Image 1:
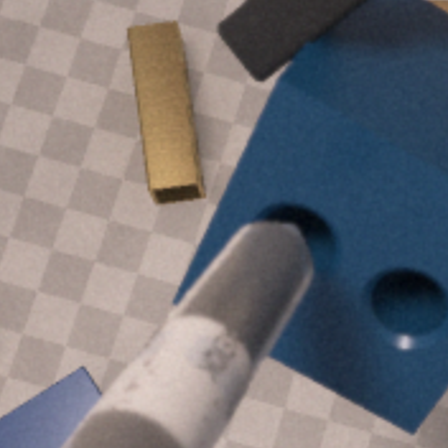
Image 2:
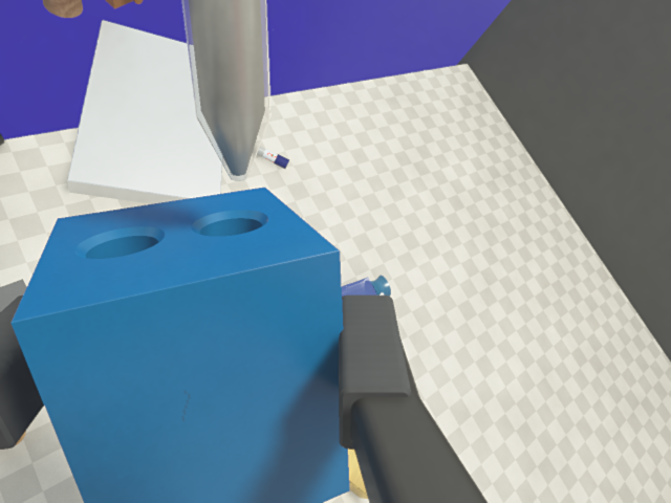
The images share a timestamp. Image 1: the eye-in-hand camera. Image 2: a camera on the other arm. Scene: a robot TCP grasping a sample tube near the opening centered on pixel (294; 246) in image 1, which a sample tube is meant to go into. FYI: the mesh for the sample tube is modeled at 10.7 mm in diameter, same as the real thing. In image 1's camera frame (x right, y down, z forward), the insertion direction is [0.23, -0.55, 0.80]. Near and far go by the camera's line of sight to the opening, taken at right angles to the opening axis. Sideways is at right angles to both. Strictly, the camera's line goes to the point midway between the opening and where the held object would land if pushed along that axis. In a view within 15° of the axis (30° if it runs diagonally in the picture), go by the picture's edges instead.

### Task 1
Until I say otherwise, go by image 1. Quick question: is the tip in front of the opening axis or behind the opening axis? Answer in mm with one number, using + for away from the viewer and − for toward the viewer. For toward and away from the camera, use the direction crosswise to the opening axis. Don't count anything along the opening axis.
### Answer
-7.8
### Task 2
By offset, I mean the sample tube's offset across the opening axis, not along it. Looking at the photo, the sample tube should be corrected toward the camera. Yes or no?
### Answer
No
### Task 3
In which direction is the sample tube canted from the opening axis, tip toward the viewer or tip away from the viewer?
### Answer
away
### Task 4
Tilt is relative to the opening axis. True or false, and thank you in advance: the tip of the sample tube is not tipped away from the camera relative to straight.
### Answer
False
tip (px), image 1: [290, 234]
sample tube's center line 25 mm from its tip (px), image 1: [231, 319]
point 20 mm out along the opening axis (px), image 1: [249, 324]
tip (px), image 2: [238, 178]
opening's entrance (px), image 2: [230, 222]
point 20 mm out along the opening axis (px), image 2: [213, 106]
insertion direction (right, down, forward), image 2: [0.04, 0.91, 0.41]
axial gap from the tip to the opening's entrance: 9.7 mm
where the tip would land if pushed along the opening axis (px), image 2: [246, 235]
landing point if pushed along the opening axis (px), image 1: [310, 200]
